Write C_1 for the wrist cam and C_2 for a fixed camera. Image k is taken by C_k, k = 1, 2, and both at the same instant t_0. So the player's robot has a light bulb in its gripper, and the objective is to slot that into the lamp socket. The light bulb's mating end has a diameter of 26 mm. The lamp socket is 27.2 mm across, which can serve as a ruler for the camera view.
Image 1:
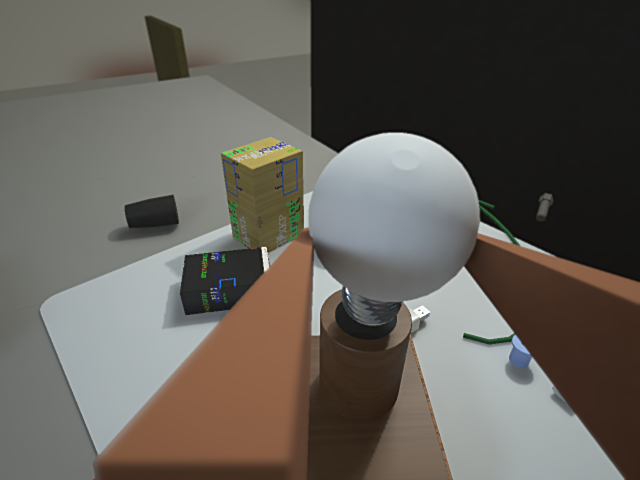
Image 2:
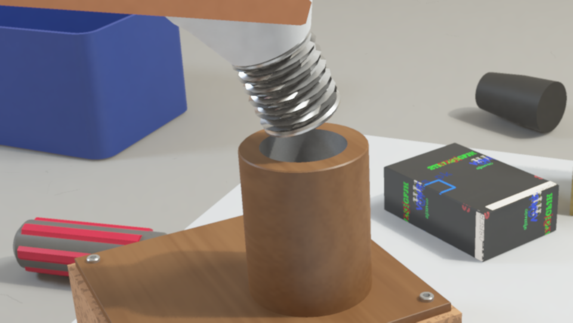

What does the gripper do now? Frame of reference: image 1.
Swing the light bulb's back end 3° left and 21° away from the camera, pivoting on its bottom. Shift the light bulb 1.6 mm left. Then slide it straight in.
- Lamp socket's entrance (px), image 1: [365, 315]
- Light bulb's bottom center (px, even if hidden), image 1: [371, 298]
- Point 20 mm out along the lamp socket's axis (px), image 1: [369, 281]
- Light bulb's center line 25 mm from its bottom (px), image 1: [378, 269]
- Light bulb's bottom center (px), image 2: [302, 114]
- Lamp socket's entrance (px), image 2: [303, 144]
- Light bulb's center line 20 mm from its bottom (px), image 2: [276, 58]
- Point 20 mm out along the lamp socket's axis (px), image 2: [299, 82]
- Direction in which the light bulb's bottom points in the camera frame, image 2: [0.39, 0.79, 0.48]
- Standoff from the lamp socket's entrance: 10.5 mm
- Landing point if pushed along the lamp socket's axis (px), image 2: [304, 146]
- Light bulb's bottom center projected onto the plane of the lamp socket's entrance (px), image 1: [369, 316]
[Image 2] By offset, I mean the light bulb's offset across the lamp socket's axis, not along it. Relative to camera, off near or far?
Near
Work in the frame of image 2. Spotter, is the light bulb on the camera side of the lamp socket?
Yes
